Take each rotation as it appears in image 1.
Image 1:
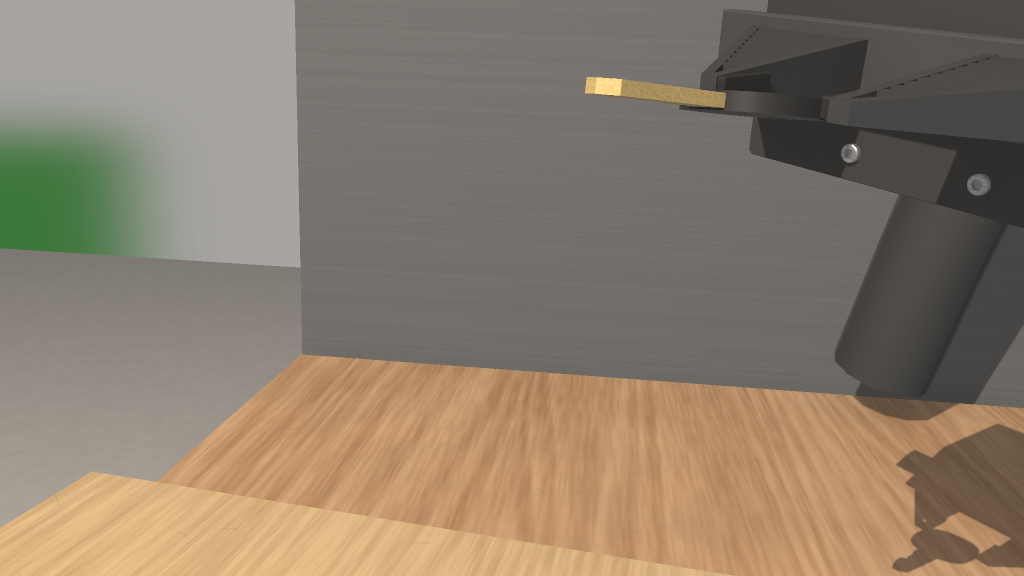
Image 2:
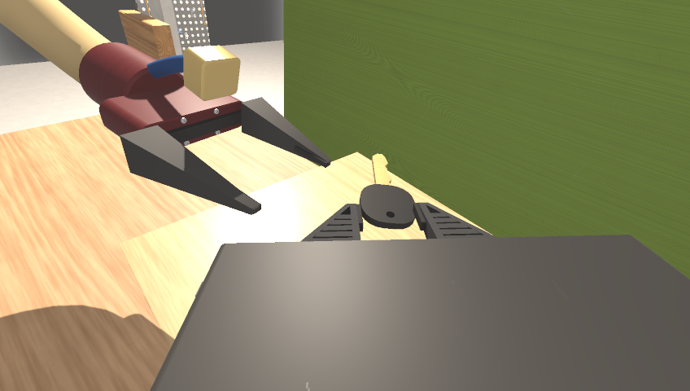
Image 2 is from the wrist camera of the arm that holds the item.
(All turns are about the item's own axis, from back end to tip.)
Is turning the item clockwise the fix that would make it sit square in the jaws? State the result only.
yes

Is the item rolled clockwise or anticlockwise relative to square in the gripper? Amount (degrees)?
anticlockwise, 8 degrees
